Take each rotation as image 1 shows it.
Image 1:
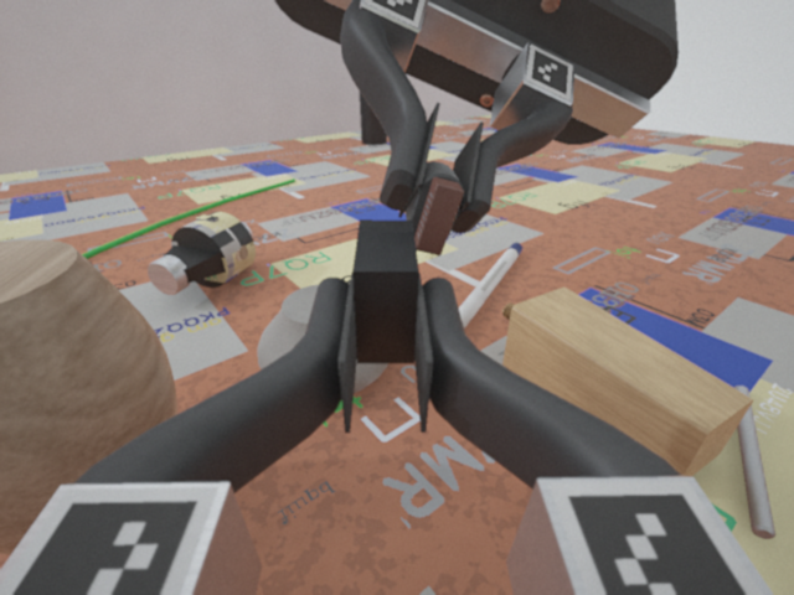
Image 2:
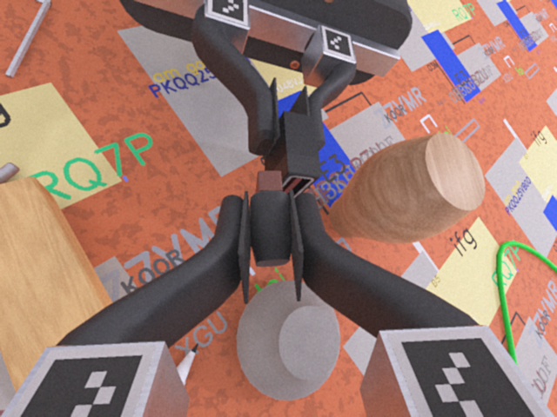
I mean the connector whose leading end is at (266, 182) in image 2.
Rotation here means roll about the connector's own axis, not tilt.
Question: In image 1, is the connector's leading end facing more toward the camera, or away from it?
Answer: toward
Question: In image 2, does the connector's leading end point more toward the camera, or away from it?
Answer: away
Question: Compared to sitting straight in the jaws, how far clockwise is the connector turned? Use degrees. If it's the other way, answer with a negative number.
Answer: -6
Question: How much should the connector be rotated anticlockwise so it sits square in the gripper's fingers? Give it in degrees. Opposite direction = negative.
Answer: -6
